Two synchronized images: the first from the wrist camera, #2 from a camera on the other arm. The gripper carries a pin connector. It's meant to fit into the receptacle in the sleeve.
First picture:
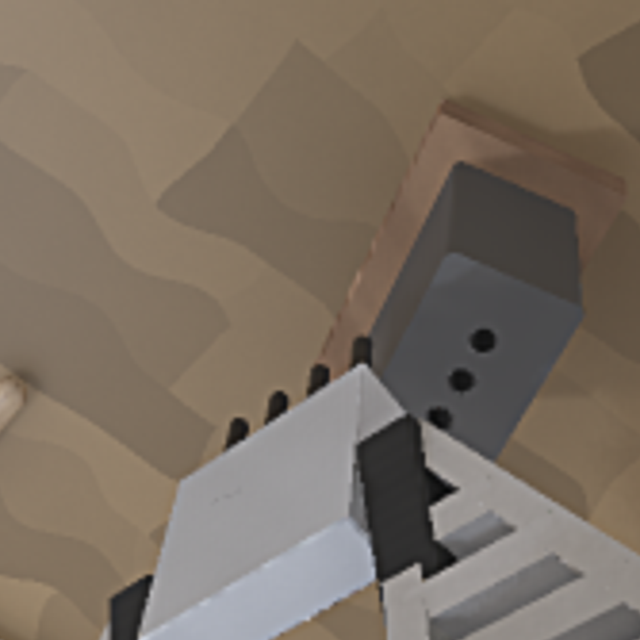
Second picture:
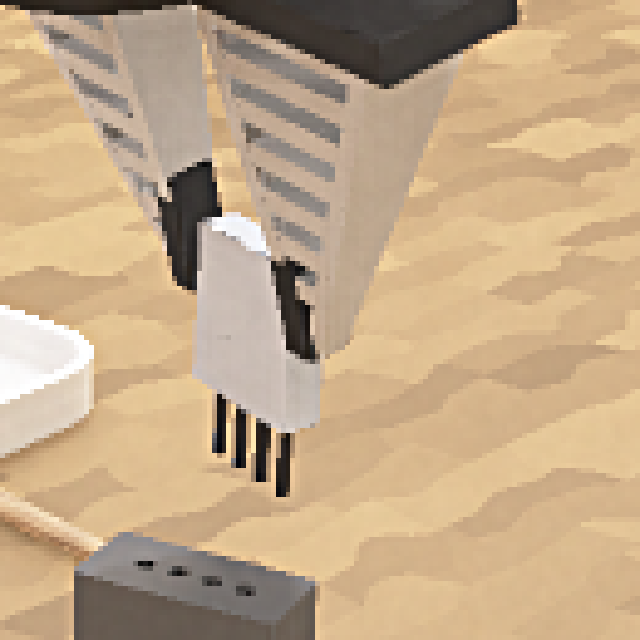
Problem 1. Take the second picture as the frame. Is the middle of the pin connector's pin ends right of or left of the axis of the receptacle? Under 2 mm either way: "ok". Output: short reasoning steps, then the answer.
Tip at (249, 472), receptacle at (195, 576)
Gap along the axis ≈ 9.4 mm
Pushed straight in, it lands at (247, 533)
Its miss has a component of 50.1 px right
Scale that way ≈ 7.24 px/mm
Offset = 50.1 / 7.24 = 6.9 mm
Final answer: Right
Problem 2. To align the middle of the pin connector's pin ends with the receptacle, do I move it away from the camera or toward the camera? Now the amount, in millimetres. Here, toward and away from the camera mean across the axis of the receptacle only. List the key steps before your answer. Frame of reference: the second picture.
The second picture: tip at (249, 472), receptacle at (195, 576)
The first picture: tip at (299, 386), receptacle at (449, 401)
Let g be the gap along the axis, d the offset away from the second picture's camera, and s the offset to the right in the second picture
s ≈ 6.9 mm
In the second picture it looks 14.7 mm out along the axis: 0.9 g + 0.45 d = 14.7
In the first picture it looks -14.6 mm across the axis (right is positive): -1.0 d - 0.04 s = -14.6
Solving: g = 9.2 mm, d = 14.3 mm
Final answer: 14.3 mm toward
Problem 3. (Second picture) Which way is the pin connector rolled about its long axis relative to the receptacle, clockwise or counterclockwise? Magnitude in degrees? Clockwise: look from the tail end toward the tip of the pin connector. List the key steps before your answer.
Across its tip, its midline runs from (243, 474) to (255, 471)
Matched to the receptacle, that would run from (246, 475) to (253, 470)
So it's rolled about 29° clockwise
Final answer: 29° clockwise
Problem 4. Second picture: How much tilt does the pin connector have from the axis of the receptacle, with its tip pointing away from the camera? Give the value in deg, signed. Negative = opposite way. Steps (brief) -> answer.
Tip at (249, 472)
30 mm back along its center line: (262, 274)
If it were straight, that would be at (259, 270)
The difference has a component of 2.9 px toward the camera
At about 2.48 px/mm, that's 2.9 / 2.48 = 1.2 mm
Its tail end leans asin(1.2 / 30) = 2° that way, so its tip points away from the camera
Final answer: 2
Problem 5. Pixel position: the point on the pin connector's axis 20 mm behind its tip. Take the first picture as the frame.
(280, 501)
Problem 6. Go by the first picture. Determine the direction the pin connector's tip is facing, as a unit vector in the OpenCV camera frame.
[0.11, -0.60, 0.79]
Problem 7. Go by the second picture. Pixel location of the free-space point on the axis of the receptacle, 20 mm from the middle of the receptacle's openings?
(200, 441)
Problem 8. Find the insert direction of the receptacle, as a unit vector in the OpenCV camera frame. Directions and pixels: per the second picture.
[0.00, 0.93, 0.37]
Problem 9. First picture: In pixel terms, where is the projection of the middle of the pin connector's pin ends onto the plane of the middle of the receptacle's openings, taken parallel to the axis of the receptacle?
(310, 340)
